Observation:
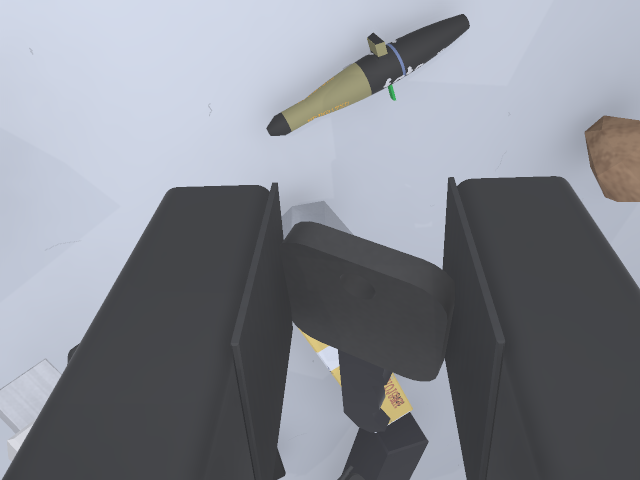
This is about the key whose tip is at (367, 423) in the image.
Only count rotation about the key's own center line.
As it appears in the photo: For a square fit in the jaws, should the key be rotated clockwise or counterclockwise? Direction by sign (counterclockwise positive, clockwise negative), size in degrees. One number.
+25.7
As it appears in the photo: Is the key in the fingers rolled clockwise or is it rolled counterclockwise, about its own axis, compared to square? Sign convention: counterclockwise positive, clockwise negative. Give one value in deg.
-25.7
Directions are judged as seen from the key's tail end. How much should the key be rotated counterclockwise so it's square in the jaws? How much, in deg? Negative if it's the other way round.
+25.7
